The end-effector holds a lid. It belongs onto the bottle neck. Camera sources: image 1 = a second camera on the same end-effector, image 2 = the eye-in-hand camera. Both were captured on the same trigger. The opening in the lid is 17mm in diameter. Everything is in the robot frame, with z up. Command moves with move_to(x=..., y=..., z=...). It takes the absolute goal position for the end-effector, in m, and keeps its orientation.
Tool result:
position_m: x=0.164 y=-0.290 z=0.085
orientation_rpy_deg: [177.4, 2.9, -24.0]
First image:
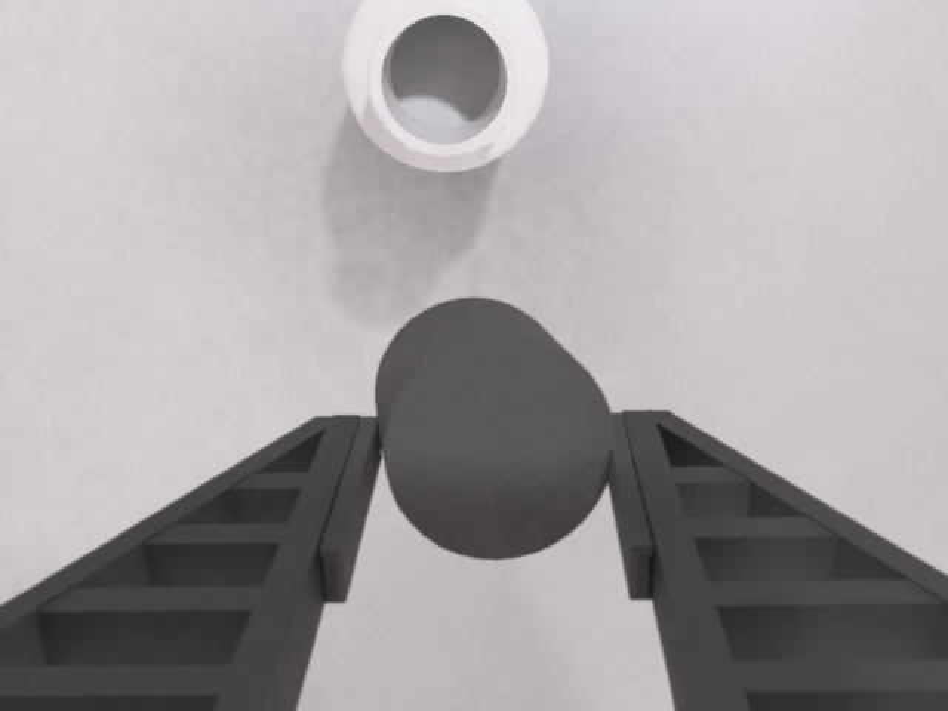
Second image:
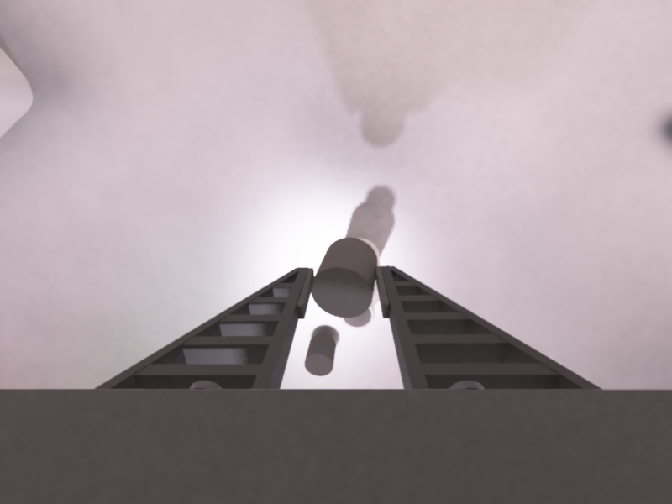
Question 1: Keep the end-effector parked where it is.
move_to(x=0.164, y=-0.290, z=0.085)
